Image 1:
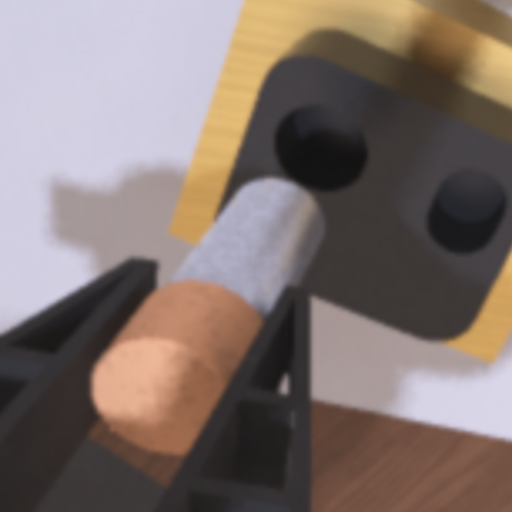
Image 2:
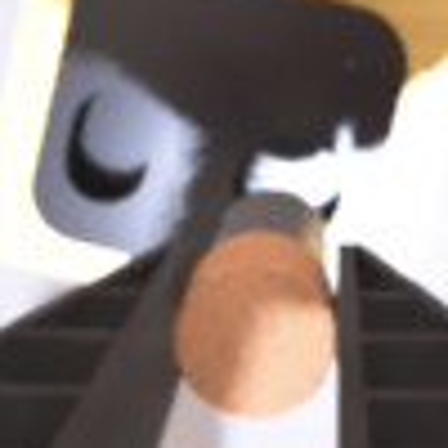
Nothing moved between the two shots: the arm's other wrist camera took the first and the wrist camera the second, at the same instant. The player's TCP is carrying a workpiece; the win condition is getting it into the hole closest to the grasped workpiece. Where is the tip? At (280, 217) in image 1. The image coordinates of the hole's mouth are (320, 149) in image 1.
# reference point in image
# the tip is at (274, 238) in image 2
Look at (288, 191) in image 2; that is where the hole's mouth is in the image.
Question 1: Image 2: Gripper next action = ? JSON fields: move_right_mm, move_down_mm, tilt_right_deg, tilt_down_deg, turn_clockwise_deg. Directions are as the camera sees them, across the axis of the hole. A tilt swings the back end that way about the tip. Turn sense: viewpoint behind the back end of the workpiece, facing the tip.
{"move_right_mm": 1.0, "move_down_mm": -0.8, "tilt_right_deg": 0, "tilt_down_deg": 1, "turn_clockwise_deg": 0}
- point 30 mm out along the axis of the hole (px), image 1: (282, 207)
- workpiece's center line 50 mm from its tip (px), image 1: (178, 375)
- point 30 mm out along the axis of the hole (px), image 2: (282, 226)
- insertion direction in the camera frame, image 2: [0.05, -0.08, 1.00]
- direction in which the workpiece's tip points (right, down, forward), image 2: [0.05, -0.07, 1.00]
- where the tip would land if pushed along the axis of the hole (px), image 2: (283, 195)
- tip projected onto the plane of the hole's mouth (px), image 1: (325, 147)
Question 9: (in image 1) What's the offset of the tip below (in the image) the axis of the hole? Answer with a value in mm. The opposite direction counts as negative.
-0.6
